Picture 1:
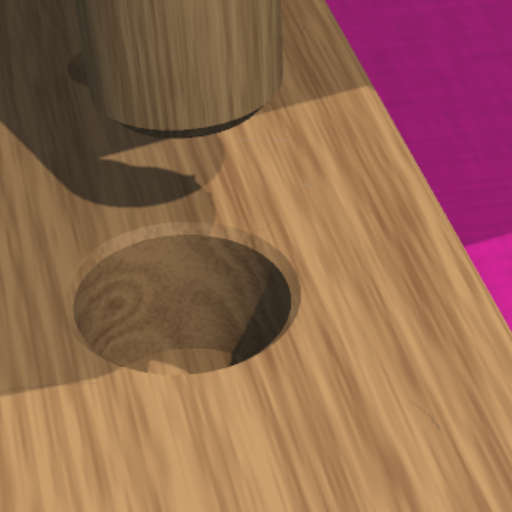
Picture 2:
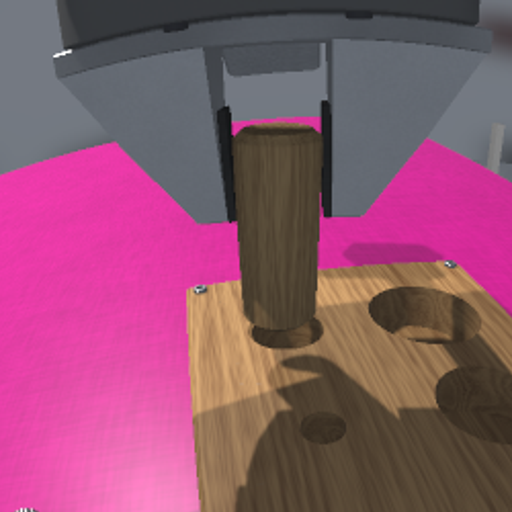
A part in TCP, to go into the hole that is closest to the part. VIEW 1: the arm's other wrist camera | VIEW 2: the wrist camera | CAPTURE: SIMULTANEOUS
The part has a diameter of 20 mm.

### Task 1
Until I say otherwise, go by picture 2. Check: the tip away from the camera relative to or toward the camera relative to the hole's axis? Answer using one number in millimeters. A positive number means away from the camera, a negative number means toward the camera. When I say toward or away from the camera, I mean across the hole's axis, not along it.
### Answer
-14.7
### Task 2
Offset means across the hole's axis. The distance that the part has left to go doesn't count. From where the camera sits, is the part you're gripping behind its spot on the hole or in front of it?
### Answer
In front
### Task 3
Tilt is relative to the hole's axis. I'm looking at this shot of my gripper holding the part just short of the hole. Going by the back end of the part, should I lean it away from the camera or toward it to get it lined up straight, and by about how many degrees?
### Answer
Away from the camera, 4°
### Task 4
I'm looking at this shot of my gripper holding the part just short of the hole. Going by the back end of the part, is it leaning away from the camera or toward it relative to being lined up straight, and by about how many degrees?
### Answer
Toward the camera, 4°
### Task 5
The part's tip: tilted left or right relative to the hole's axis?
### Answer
Left
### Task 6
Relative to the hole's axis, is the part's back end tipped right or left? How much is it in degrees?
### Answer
2° right
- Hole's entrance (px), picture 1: (181, 293)
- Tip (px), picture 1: (188, 99)
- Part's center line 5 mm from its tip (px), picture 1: (183, 52)
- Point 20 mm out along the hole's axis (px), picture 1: (170, 122)
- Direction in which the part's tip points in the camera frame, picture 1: [0.08, 0.67, 0.73]
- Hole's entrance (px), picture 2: (287, 327)
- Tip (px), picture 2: (279, 314)
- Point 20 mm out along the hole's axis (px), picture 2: (284, 271)
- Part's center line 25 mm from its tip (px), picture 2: (278, 233)
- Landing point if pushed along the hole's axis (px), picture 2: (282, 354)
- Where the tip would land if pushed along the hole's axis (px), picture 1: (193, 209)
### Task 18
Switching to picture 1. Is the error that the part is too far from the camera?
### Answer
Yes
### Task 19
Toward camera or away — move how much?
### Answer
14.7 mm toward the camera.
